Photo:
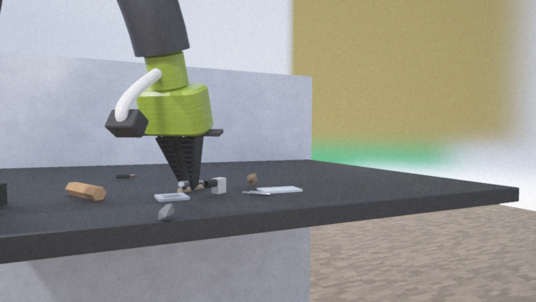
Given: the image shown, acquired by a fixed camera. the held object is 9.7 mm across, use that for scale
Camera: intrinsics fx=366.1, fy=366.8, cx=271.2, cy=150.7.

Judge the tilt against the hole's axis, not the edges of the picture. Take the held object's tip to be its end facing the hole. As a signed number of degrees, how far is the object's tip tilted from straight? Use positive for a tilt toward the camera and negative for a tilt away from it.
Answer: -19.2°
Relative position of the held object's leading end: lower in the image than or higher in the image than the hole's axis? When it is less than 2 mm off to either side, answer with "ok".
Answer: higher
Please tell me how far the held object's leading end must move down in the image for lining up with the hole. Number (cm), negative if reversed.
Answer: 0.37
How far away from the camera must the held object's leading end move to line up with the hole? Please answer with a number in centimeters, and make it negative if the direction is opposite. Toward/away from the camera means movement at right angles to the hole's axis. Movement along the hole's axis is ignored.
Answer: 0.08
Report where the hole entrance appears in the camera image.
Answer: (206, 184)
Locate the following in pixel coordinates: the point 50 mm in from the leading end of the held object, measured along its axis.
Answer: (190, 183)
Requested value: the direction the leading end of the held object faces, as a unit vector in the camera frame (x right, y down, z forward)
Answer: [0.20, 0.06, 0.98]
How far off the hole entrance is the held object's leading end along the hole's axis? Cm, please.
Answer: Can't tell exactly from this far: probably 0.00 to 1.80 cm. A closer look would settle it.
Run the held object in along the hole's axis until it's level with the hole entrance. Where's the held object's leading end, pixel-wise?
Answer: (206, 182)
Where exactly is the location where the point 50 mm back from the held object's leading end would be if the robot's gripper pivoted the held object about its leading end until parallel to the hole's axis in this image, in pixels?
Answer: (181, 186)
